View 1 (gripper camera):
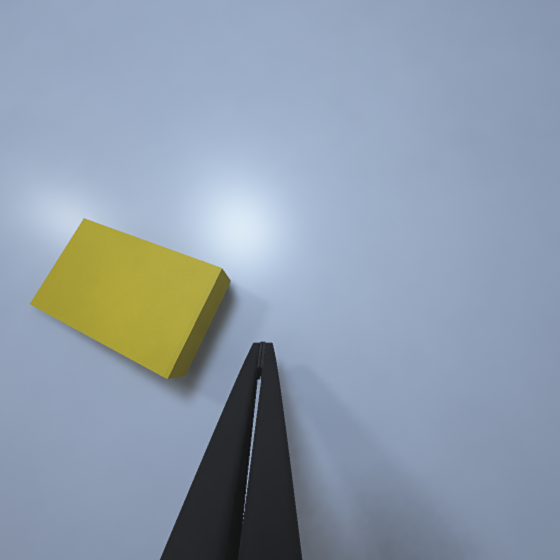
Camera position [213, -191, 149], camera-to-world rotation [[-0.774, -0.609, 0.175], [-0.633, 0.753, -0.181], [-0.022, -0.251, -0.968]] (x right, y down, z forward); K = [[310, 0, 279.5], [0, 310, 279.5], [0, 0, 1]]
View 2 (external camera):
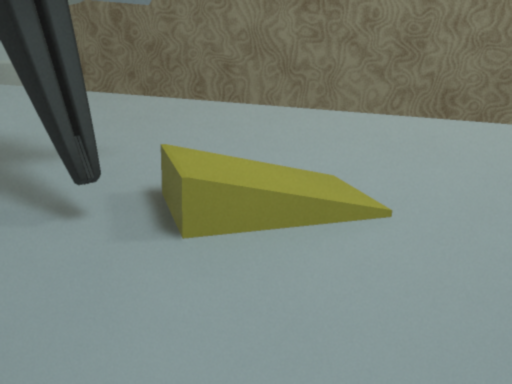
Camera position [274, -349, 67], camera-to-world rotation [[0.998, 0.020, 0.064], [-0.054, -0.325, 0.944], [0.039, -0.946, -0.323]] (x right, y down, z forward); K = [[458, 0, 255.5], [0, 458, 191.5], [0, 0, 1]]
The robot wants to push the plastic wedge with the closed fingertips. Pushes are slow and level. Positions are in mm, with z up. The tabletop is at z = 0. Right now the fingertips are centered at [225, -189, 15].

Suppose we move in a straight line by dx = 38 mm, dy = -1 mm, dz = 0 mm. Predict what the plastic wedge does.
It slides, and turns counterclockwise by about 10° (seen from above).
